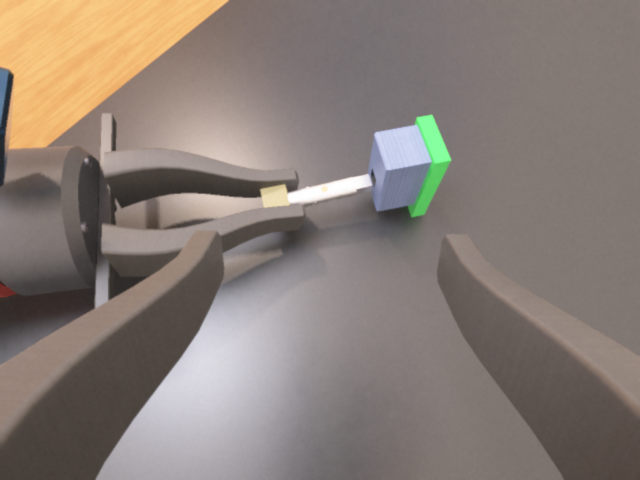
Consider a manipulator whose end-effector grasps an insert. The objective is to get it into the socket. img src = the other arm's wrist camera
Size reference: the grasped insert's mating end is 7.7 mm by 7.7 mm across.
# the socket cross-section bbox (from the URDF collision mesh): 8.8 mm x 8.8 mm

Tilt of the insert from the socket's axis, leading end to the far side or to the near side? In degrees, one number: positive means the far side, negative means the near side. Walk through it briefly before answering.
If it were straight, the insert would be seen about 78° from end-on
It's seen about 80° from end-on
Its tail end leans 80 - 78 = 2° to the far side, so its leading end points to the near side
=> -2

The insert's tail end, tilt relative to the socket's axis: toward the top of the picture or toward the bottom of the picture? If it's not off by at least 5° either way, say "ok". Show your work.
Leading end at [370, 182]
50 mm back along its center line: [284, 202]
If it were straight, that would be at [283, 198]
The difference has a component of 3.8 px toward the bottom of the picture
At about 1.78 px/mm, that's 3.8 / 1.78 = 2.1 mm
Its tail end leans asin(2.1 / 50) = 2° that way, so its leading end points toward the top of the picture
=> ok
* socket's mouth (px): [373, 177]
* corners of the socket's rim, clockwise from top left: [372, 167], [376, 180], [374, 188], [370, 175]
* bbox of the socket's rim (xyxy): [370, 167, 376, 188]
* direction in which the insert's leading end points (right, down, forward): [0.97, -0.23, 0.03]
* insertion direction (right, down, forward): [0.98, -0.19, 0.08]
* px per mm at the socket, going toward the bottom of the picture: 1.8
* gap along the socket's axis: 2.1 mm
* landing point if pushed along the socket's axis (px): [373, 181]
